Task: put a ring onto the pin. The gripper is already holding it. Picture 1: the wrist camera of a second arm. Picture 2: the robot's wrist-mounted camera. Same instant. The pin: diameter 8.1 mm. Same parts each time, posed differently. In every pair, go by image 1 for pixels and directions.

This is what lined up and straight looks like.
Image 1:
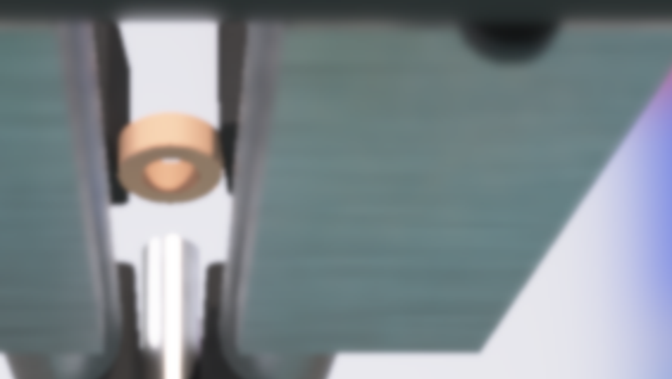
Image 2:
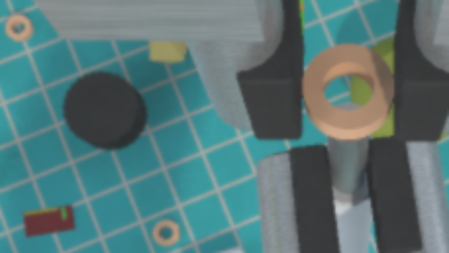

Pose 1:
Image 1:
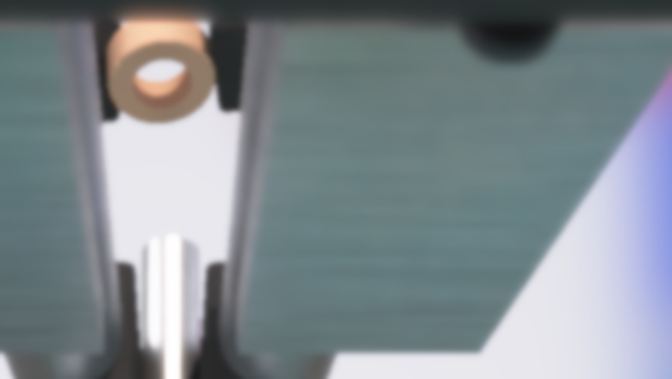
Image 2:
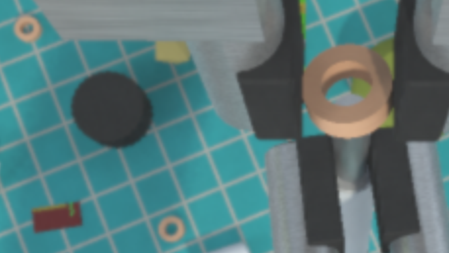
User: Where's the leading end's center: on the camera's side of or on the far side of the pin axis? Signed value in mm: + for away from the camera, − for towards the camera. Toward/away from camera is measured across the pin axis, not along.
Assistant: -6.2

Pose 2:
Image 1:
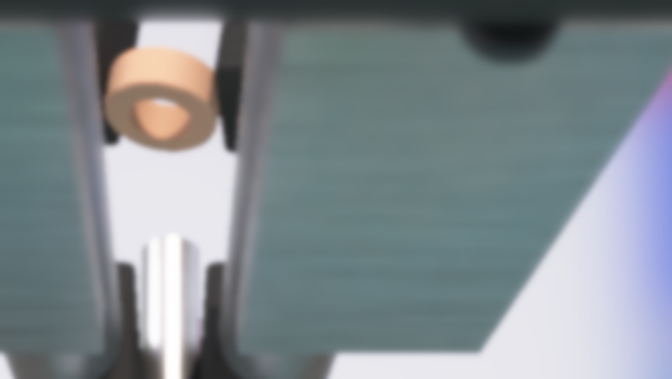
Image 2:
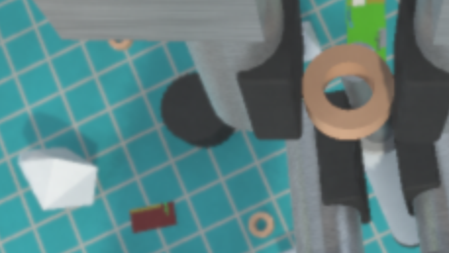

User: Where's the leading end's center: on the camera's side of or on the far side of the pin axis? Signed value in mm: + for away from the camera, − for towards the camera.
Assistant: -12.5

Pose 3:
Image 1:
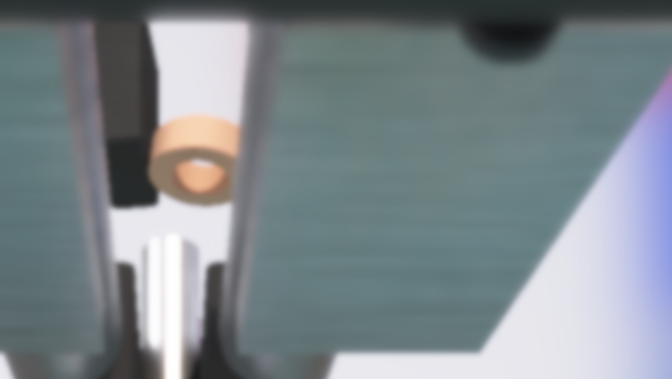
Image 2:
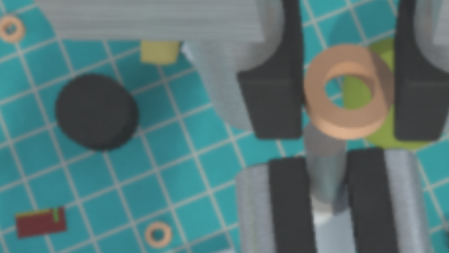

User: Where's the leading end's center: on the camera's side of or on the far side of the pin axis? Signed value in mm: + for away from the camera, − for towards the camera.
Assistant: +1.8
